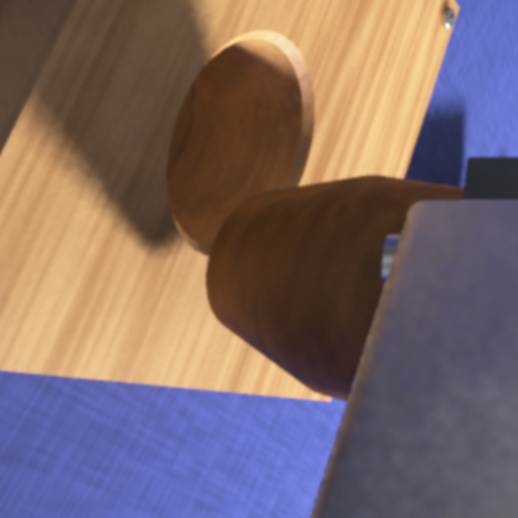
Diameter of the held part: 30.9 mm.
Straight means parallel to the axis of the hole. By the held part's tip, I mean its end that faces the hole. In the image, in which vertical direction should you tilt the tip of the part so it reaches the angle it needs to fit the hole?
Up
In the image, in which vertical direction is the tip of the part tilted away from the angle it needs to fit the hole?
Down
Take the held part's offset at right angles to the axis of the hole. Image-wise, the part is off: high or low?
Low
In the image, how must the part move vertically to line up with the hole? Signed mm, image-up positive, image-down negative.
+17.0 mm
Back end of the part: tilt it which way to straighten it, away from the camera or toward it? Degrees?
Away from the camera, 10°
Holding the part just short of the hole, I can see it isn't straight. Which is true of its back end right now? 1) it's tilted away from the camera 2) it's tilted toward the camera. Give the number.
2
